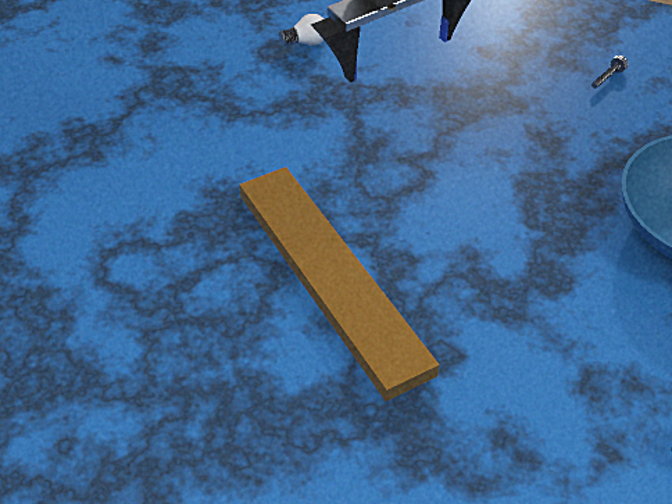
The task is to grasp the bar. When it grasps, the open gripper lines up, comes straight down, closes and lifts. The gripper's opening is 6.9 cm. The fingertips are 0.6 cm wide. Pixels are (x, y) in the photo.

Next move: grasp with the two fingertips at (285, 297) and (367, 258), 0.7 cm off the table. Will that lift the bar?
Yes
